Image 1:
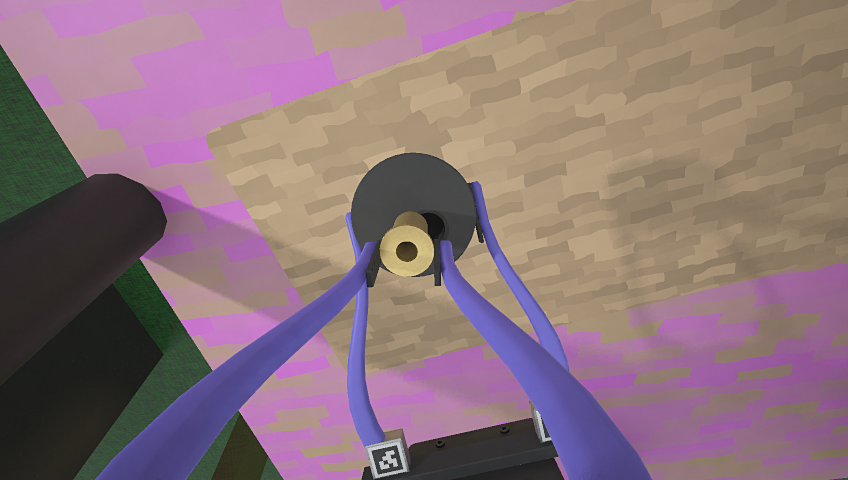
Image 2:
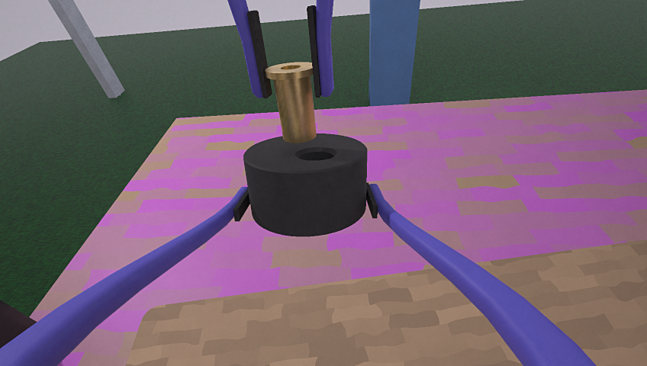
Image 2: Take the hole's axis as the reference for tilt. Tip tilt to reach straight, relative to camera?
7° toward the camera.

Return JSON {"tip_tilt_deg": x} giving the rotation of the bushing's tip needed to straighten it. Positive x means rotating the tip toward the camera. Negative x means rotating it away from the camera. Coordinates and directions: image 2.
{"tip_tilt_deg": 7}

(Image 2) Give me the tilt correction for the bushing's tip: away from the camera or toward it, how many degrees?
Toward the camera, 7°

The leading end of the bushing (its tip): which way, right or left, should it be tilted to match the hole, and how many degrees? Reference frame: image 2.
Left, 3°

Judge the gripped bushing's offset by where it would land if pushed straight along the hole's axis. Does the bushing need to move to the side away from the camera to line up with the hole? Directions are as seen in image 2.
No

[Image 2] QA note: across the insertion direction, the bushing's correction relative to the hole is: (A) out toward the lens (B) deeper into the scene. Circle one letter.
A

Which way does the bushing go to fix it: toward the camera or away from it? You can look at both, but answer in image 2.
Toward the camera, 3.6 mm.

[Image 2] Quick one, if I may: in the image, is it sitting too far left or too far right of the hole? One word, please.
left

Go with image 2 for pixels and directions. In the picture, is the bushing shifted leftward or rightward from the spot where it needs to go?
It's shifted leftward.
